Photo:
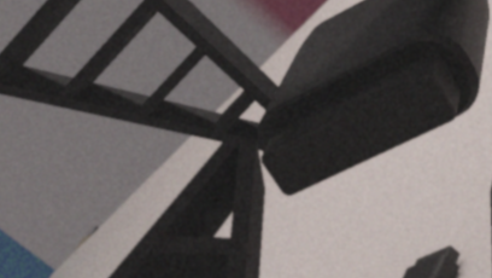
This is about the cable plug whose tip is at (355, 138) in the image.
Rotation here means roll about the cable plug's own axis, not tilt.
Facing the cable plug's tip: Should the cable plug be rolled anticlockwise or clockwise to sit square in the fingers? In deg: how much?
anticlockwise, 15°

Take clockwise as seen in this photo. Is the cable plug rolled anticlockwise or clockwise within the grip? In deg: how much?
clockwise, 15°
